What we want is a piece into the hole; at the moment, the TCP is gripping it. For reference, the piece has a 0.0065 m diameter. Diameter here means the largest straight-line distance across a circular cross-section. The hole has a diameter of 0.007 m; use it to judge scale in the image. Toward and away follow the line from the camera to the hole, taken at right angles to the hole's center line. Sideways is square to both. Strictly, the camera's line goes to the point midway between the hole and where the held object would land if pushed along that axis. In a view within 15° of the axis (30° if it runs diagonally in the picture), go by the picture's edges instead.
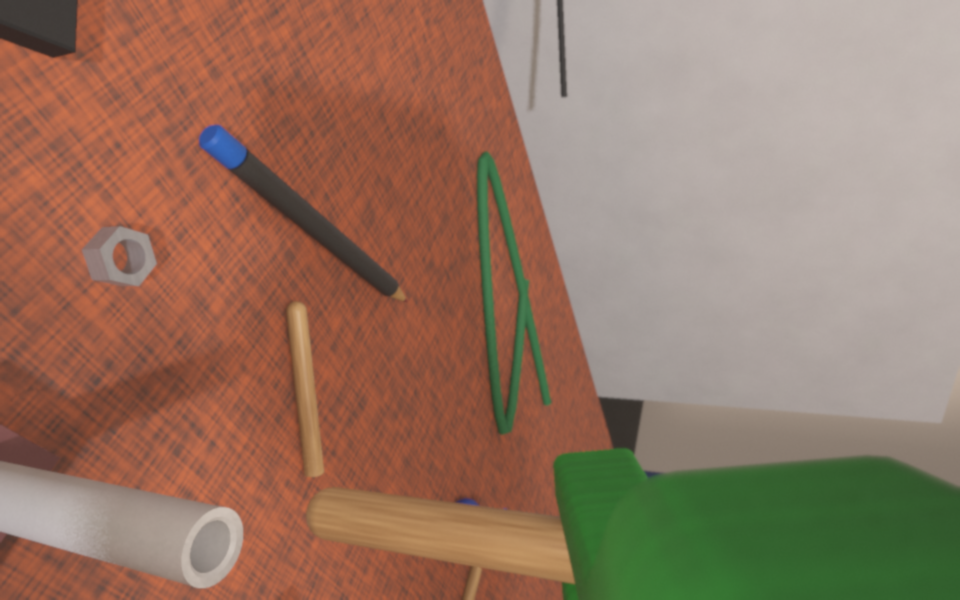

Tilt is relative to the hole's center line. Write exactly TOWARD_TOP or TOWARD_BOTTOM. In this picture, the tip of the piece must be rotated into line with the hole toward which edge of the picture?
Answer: TOWARD_TOP
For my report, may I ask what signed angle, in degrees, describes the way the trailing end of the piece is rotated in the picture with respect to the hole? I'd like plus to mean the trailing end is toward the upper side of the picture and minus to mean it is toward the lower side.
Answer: +2°
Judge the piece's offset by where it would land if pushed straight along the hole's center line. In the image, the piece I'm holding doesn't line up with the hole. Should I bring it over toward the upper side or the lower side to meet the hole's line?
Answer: lower
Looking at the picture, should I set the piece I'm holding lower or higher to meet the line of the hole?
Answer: lower
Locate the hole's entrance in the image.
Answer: (213, 547)
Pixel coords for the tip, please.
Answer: (312, 510)
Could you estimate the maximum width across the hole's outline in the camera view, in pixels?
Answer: 56
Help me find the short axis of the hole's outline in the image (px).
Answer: 36
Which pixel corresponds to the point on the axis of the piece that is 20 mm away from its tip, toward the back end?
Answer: (447, 531)
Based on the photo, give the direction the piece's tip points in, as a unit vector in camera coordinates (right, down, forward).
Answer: [-0.91, 0.02, 0.41]
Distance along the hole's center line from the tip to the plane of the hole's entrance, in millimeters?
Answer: 16.0 mm
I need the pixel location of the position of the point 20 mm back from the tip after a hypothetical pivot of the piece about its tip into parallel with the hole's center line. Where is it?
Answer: (447, 536)
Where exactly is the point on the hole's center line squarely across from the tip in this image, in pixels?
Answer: (304, 569)
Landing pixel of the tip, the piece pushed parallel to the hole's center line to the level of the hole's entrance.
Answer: (222, 493)
